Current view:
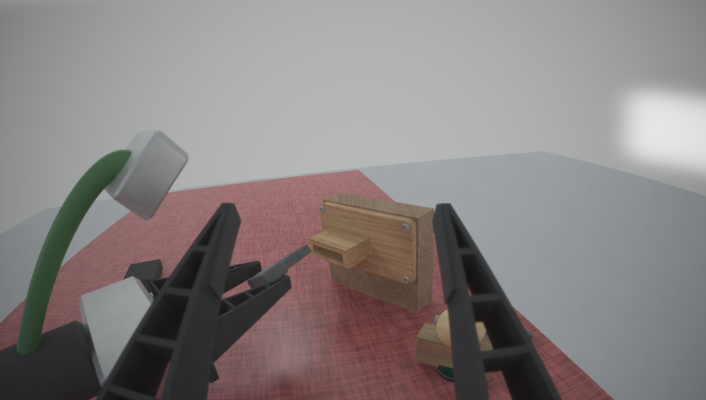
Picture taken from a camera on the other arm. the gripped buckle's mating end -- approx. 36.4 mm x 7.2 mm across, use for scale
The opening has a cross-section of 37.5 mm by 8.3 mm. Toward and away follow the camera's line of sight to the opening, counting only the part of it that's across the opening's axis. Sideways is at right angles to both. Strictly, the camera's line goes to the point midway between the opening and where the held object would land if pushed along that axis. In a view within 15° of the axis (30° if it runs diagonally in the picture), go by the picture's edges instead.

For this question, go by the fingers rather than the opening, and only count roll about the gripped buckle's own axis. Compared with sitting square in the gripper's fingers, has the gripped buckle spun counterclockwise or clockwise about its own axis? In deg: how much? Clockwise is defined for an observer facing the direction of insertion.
counterclockwise, 31°
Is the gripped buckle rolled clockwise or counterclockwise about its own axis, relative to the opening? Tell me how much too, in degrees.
counterclockwise, 31°
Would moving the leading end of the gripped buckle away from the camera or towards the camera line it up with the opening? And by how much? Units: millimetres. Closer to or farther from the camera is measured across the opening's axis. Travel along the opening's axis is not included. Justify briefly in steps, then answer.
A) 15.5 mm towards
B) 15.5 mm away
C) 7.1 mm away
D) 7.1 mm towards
Leading end at [300, 252], opening at [327, 253]
Gap along the axis ≈ 29.6 mm
Pushed straight in, it lands at [326, 239]
Its miss has a component of 5.0 px towards the camera
Scale that way ≈ 0.7 px/mm
Offset = 5.0 / 0.7 = 7.1 mm
=> C
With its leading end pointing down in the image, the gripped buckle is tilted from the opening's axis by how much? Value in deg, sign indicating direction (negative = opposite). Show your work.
Leading end at [300, 252]
30 mm back along its center line: [273, 271]
If it were straight, that would be at [271, 265]
The difference has a component of 6.4 px down in the image
At about 1.3 px/mm, that's 6.4 / 1.3 = 4.9 mm
Its back end leans asin(4.9 / 30) = 9° that way, so its leading end points up in the image
=> -9
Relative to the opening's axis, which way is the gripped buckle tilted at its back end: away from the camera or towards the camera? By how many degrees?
away, 7°
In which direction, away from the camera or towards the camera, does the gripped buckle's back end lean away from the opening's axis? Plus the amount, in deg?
away, 7°
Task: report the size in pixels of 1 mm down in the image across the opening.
1.1
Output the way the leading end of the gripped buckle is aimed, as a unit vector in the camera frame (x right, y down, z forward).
[0.63, -0.43, 0.65]
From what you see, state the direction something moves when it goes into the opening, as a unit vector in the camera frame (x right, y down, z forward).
[0.64, -0.25, 0.73]
